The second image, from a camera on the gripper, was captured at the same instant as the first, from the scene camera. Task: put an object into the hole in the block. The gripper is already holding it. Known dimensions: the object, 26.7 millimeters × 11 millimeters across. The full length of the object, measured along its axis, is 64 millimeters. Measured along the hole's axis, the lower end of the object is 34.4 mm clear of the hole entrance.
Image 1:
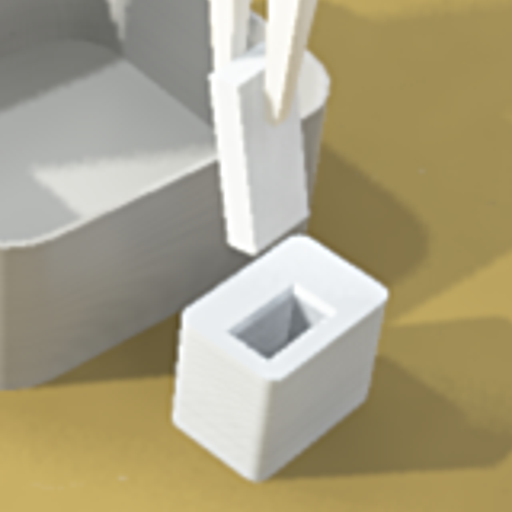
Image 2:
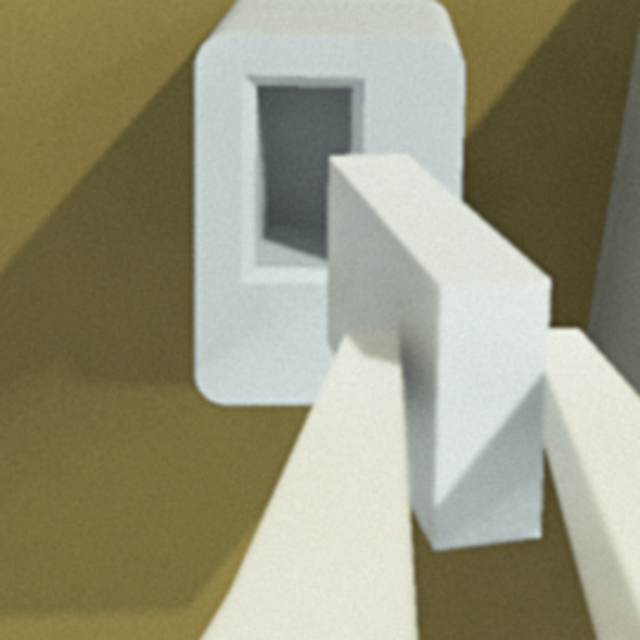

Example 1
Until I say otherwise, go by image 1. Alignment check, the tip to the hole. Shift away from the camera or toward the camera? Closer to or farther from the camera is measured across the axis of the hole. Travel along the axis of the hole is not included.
toward

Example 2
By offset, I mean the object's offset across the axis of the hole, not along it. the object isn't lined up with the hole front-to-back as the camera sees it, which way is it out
back, away from the camera

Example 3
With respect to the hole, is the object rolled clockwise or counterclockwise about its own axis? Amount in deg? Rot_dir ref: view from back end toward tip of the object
0°

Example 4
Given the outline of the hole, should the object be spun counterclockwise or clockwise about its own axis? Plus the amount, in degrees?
0°

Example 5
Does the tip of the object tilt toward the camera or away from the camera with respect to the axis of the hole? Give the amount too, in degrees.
toward, 4°

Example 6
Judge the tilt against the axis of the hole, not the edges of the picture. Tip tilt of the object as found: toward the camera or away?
As found, the tip is tilted 4° toward the camera.

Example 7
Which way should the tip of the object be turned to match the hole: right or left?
Left

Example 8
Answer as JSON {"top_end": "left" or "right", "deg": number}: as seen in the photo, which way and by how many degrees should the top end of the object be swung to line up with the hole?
{"top_end": "right", "deg": 11}

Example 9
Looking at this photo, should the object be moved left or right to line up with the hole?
It should be moved right.

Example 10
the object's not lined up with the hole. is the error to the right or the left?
to the left
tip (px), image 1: [269, 229]
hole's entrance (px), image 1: [282, 321]
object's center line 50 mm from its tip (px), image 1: [256, 99]
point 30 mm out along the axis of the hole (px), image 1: [292, 256]
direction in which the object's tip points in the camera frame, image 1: [0.07, 0.81, 0.59]
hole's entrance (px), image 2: [302, 181]
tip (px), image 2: [366, 247]
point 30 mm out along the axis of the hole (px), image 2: [291, 236]
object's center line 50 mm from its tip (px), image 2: [456, 367]
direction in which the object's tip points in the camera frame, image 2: [-0.32, -0.14, 0.94]
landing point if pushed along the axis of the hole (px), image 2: [368, 183]
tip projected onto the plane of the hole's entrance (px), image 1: [258, 305]
